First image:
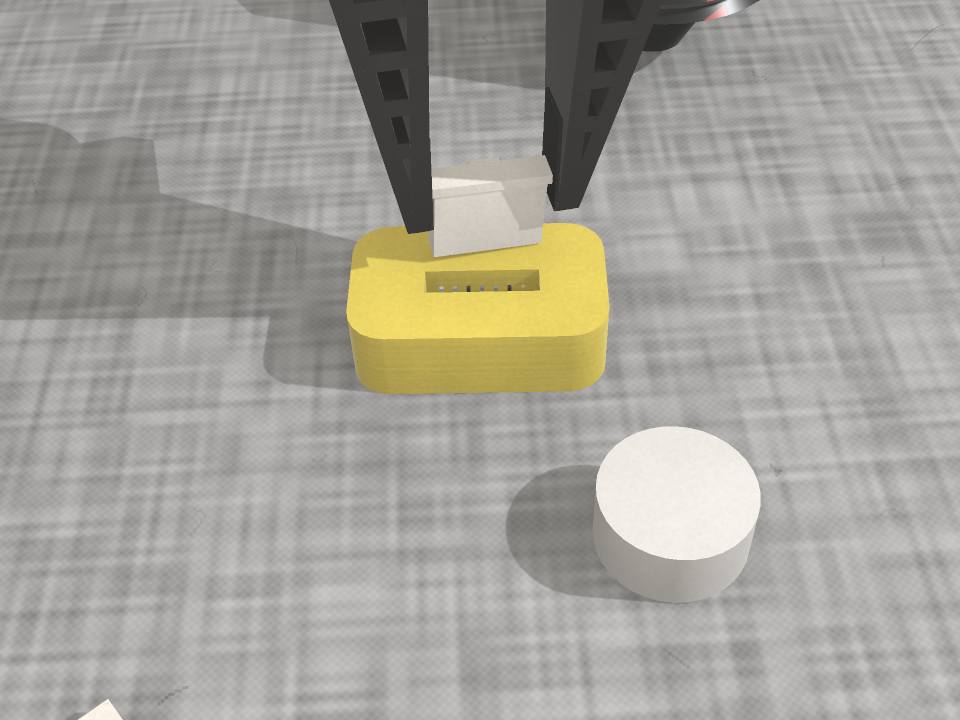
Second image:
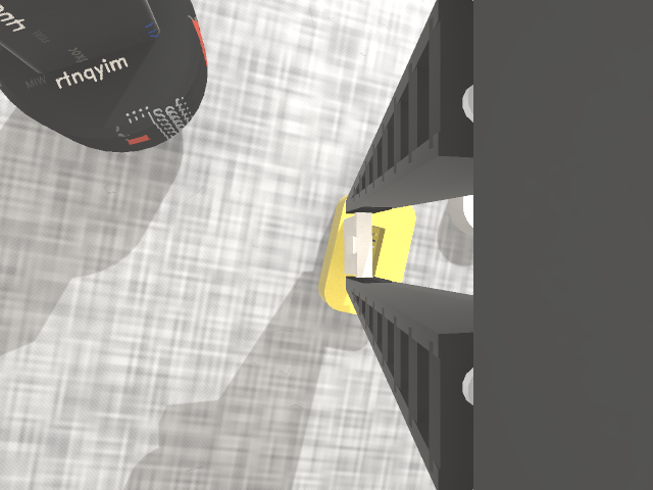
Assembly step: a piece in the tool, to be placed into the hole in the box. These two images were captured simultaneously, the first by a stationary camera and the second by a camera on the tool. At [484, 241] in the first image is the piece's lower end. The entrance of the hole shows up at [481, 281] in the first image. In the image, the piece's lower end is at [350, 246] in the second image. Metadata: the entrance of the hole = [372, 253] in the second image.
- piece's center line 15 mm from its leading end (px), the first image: [488, 181]
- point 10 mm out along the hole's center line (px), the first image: [480, 240]
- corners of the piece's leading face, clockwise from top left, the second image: [343, 219], [356, 219], [356, 273], [344, 273]
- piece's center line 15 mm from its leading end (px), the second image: [362, 245]
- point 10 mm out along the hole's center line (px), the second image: [380, 254]
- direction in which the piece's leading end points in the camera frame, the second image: [-0.22, 0.04, 0.97]
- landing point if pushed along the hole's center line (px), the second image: [349, 246]
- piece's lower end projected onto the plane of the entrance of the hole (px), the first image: [484, 245]
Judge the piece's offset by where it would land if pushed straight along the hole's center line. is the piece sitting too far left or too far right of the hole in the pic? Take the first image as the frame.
too far right
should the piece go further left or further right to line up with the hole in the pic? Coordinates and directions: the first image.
further left
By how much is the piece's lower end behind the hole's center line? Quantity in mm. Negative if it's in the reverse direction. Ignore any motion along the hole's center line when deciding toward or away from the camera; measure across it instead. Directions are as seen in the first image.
9.5
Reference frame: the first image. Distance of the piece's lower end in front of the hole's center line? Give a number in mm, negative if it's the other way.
-9.5
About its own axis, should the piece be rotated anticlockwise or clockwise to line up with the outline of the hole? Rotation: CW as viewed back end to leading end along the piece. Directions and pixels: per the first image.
clockwise
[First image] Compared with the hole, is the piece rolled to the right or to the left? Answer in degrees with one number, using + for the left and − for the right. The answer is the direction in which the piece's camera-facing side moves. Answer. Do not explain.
-13
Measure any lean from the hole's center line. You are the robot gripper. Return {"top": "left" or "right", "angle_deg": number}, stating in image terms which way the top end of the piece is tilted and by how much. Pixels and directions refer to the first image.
{"top": "right", "angle_deg": 4}
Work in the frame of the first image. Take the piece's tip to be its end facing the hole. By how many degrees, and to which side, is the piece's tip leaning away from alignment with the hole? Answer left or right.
4 degrees, left
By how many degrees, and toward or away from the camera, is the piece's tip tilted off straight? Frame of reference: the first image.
2 degrees, away from the camera.
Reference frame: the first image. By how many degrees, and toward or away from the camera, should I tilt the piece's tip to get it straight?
2 degrees, toward the camera.
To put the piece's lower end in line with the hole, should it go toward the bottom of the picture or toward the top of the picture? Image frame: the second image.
down
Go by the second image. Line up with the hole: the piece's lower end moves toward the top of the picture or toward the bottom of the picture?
down
